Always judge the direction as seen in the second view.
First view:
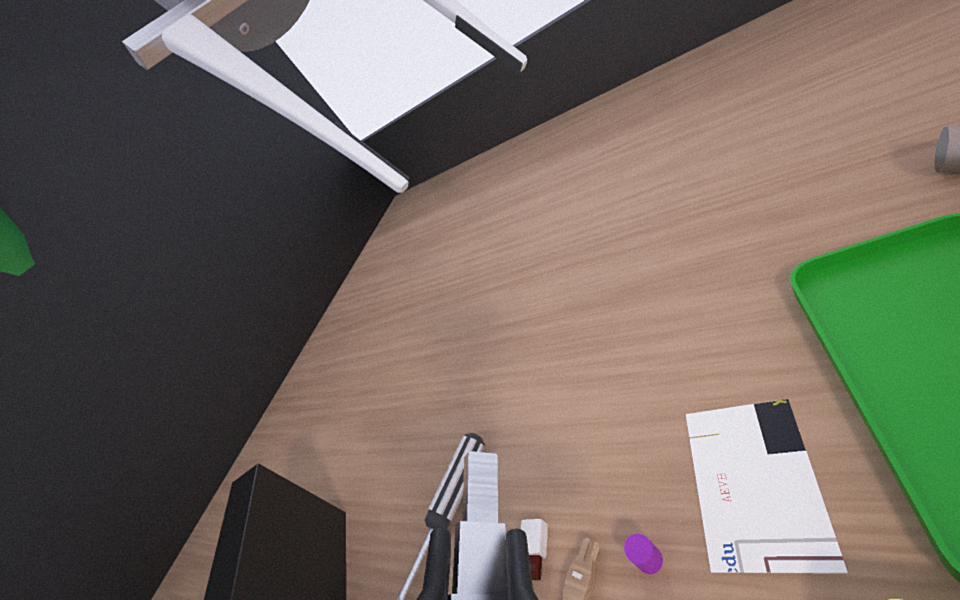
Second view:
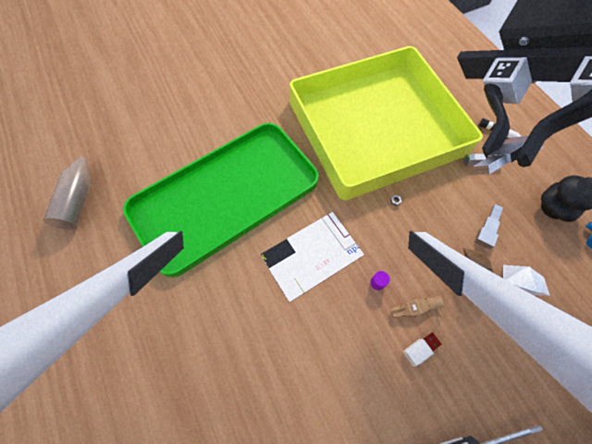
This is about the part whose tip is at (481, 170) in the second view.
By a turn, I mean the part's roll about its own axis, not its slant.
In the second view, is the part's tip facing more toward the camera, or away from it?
toward

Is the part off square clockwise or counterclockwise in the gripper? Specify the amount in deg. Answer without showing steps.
17° counterclockwise
